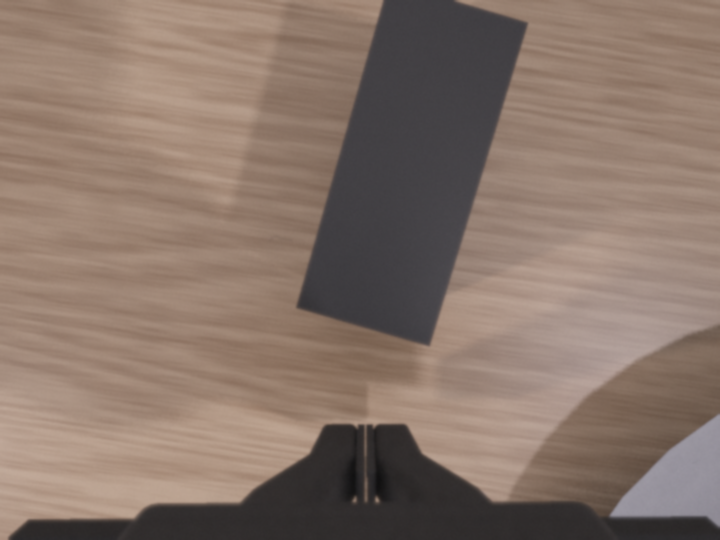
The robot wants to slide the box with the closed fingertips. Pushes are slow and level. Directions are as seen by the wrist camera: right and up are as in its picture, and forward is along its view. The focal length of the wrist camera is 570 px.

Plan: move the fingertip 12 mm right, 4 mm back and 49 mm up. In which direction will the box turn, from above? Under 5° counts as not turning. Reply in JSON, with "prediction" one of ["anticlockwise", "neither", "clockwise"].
{"prediction": "anticlockwise"}

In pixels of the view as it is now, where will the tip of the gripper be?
[417, 242]

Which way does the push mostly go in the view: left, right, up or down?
up

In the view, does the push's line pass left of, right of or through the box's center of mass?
Right of it

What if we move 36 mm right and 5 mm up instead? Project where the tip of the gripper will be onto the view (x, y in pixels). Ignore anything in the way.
[514, 424]

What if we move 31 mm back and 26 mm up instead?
[364, 356]

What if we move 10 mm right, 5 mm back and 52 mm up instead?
[409, 230]

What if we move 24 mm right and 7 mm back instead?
[468, 455]
